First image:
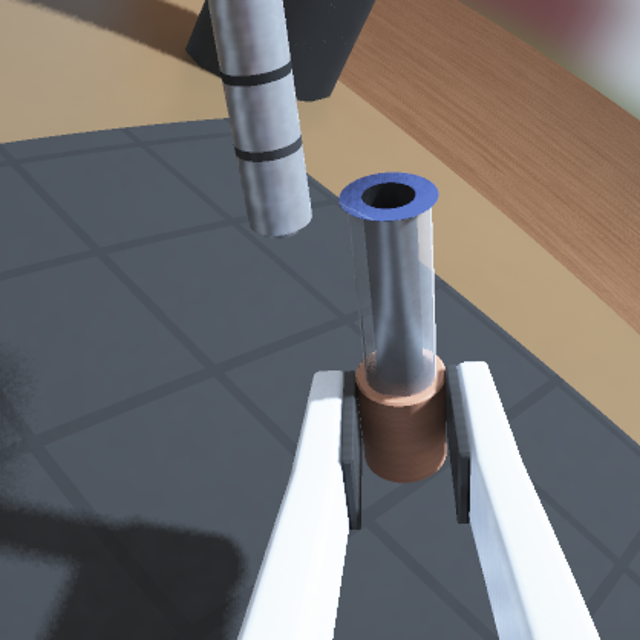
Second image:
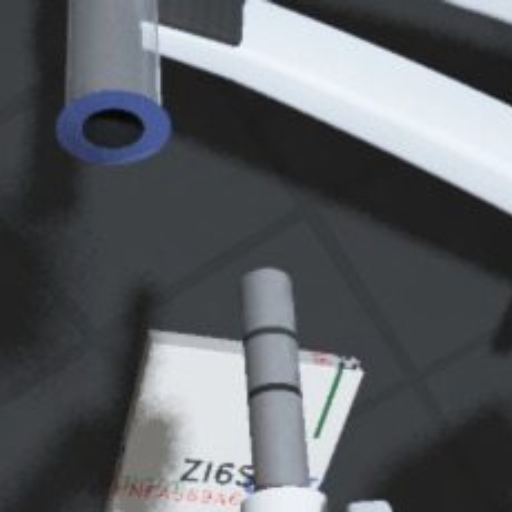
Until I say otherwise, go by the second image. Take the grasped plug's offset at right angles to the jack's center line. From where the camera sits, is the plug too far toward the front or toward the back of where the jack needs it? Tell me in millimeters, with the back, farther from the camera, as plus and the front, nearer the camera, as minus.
+18 mm
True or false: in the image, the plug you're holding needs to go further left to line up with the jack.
True
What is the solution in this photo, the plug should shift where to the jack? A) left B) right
A
